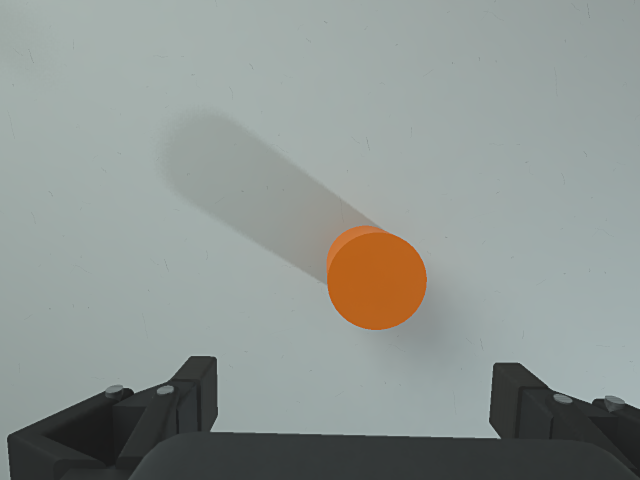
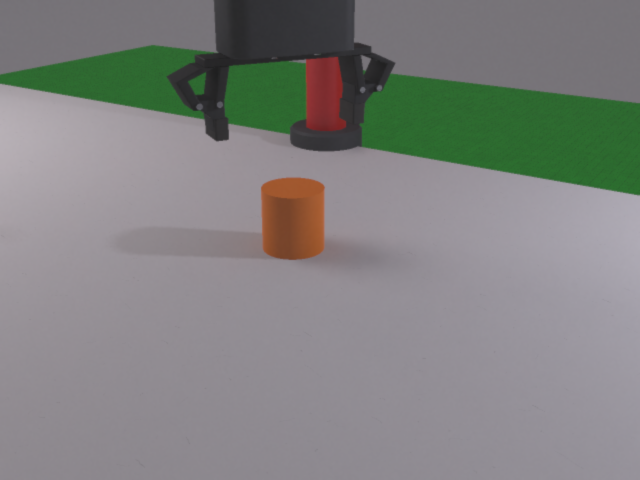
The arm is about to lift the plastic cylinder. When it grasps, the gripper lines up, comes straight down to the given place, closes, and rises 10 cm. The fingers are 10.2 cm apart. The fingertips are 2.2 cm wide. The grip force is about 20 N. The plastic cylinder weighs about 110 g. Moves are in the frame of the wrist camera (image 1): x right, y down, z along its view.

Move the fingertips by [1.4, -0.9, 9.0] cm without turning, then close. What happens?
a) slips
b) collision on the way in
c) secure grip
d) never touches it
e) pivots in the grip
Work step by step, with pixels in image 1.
Open fingertips: [281, 312] and [442, 315]
Their height above the table: 2.3 cm
Way in: clear.
The fingers overlap it by 3.1 cm from their tips.
They meet a corner or a slope.
That's too steep for friction to hold.
Answer: a
